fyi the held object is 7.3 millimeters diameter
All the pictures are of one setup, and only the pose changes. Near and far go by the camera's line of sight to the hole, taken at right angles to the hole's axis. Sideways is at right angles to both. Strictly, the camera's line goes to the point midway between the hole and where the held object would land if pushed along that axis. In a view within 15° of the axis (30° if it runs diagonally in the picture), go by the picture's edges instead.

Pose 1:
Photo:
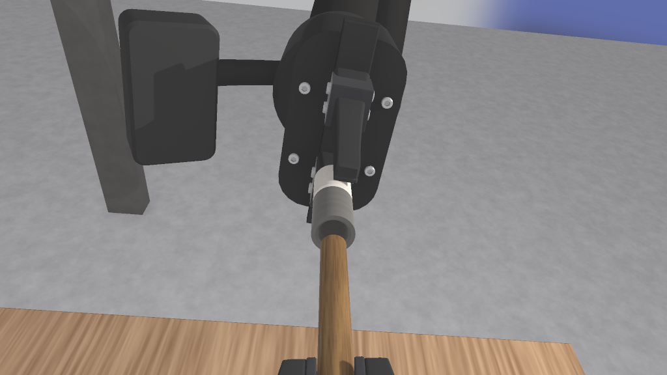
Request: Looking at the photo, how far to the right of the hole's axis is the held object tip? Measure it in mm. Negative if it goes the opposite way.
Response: 0

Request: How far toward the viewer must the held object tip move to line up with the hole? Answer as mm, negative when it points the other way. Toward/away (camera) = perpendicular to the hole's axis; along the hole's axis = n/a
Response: 0

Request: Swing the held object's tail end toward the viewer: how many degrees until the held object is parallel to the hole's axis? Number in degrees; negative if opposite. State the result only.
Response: 0
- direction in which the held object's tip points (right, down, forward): [-0.01, -0.47, 0.88]

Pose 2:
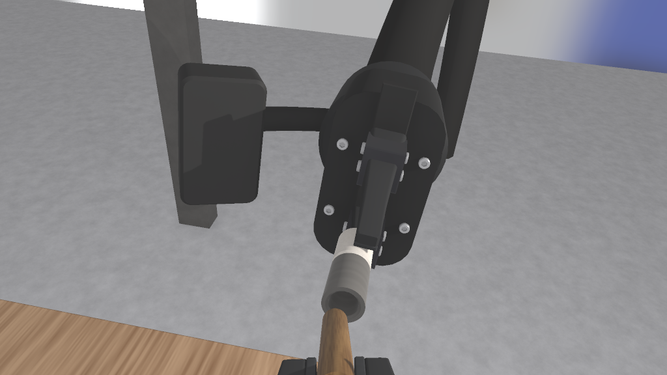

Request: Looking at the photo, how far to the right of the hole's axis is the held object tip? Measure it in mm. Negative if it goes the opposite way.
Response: -1

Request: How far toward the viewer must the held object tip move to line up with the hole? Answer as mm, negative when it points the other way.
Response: 4

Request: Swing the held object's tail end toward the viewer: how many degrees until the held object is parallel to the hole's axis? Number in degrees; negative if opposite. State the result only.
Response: -29
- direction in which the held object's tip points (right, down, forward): [0.00, 0.06, 1.00]

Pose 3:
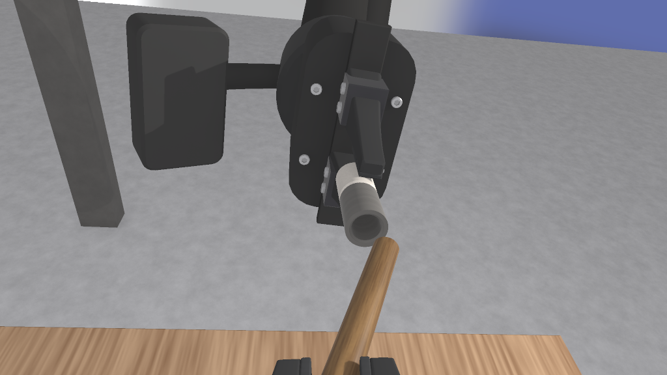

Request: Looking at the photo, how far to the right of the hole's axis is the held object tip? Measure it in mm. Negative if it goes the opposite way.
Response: 4
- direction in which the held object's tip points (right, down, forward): [0.30, -0.46, 0.84]

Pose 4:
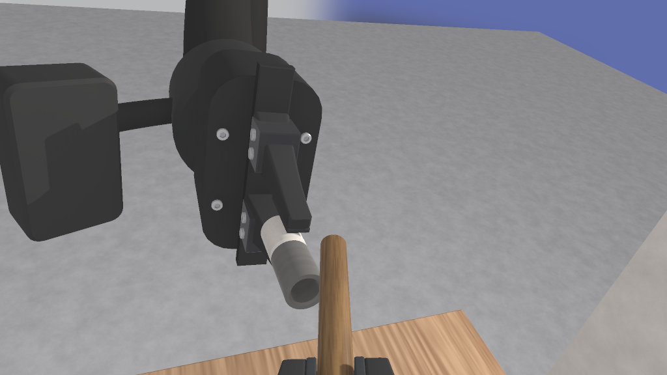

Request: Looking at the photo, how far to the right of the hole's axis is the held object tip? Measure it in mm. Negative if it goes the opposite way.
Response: 13

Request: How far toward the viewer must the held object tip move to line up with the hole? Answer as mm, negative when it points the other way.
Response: -12

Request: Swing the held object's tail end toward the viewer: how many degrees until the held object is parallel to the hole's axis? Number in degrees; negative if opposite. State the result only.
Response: -8
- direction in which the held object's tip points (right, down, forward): [-0.01, -0.47, 0.88]

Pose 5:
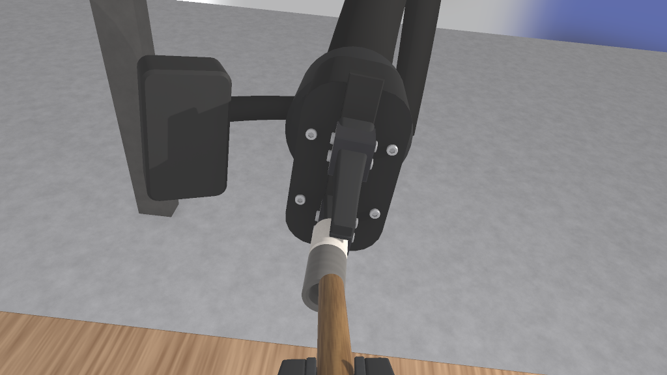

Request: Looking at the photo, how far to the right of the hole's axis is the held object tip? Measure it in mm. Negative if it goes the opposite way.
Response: 2

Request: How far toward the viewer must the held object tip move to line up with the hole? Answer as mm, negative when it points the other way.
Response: -6

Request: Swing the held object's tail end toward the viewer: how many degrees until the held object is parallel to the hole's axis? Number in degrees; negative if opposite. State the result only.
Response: -17
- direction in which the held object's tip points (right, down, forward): [-0.02, -0.18, 0.98]

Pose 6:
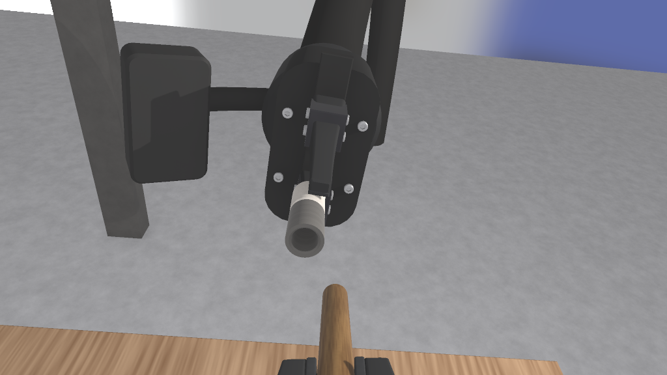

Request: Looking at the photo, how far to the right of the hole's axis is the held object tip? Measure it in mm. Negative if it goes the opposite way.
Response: 10

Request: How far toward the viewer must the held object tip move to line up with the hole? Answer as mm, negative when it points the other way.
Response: 5

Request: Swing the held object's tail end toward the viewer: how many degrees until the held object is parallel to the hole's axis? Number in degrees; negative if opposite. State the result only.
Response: -18
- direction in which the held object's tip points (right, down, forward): [0.00, -0.11, 0.99]

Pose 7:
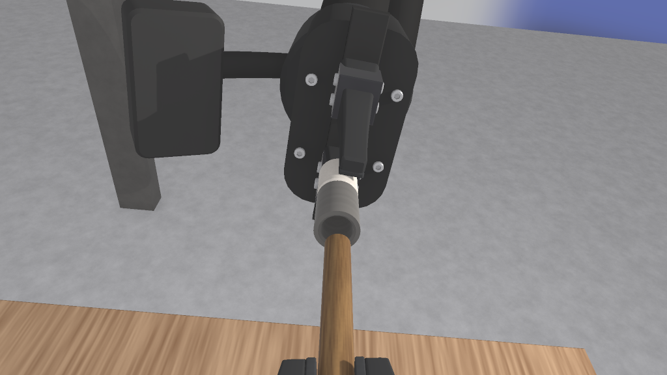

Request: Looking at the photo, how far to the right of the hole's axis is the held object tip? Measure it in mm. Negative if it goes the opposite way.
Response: 0

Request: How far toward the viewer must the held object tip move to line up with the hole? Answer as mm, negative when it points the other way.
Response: 4

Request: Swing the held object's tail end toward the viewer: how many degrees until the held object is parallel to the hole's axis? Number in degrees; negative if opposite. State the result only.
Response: 0
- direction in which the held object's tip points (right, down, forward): [0.01, -0.47, 0.88]
